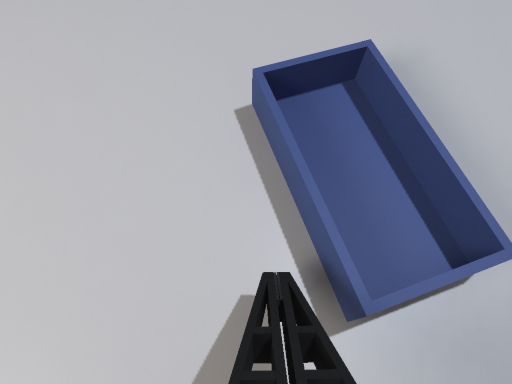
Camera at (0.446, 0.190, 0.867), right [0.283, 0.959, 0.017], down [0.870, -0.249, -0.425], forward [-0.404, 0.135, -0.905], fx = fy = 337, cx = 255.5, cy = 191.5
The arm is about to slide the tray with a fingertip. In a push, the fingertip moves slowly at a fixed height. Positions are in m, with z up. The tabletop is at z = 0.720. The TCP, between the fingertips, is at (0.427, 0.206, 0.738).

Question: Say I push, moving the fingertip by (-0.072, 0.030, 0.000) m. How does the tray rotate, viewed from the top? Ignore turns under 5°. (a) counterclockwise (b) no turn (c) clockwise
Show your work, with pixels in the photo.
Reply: The push goes from (275, 282) to (288, 115).
In the photo, it goes mostly up.
The center of mass is at (357, 169). Projected to the push's height, it's at (363, 159).
The push's line passes left of the center of mass.
Pushing up, left of the center of mass, turns it clockwise.
Answer: c

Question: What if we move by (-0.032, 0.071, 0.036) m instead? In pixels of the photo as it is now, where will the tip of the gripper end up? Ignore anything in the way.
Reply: (449, 114)

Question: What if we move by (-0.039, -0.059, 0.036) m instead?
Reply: (58, 189)

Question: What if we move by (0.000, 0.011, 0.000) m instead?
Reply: (302, 274)
